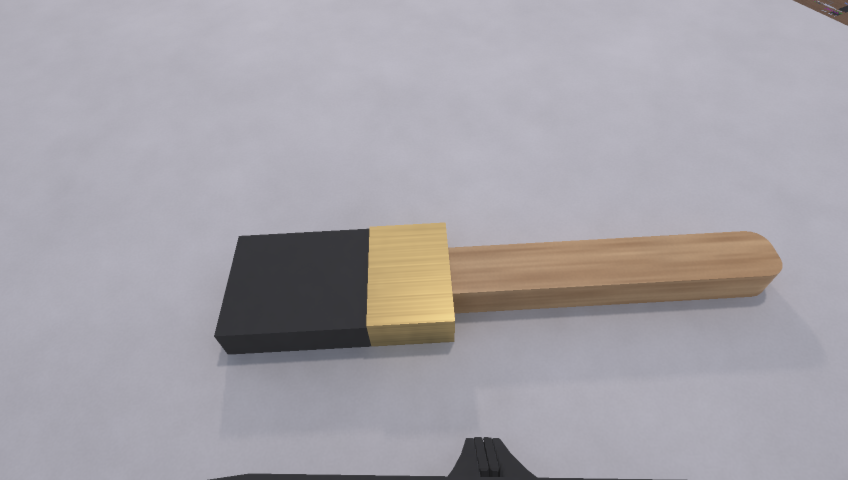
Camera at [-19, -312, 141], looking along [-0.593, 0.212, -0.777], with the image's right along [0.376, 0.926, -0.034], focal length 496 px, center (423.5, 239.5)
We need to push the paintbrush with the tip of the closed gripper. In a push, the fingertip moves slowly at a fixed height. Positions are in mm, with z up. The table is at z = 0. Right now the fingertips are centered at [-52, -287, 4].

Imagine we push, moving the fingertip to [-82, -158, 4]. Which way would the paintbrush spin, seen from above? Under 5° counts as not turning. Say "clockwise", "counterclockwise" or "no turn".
counterclockwise

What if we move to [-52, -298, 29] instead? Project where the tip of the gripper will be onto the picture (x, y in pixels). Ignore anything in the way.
[443, 435]
